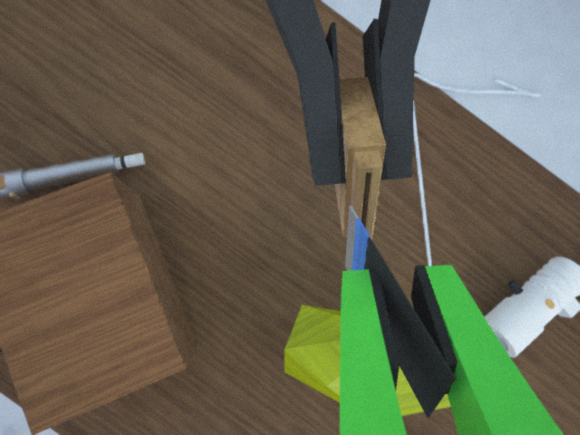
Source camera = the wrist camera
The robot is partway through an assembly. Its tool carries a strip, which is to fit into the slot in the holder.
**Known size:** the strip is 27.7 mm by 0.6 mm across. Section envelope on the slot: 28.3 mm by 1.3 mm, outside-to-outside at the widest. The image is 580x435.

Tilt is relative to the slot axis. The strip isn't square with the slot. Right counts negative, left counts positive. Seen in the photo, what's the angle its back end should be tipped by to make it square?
17°
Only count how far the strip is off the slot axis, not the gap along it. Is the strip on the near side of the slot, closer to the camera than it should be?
No
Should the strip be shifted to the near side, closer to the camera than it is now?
Yes
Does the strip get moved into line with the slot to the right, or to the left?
right
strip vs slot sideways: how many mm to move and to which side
5.6 mm, right
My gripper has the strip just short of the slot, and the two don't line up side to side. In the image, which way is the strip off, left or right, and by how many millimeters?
Left, 5.6 mm
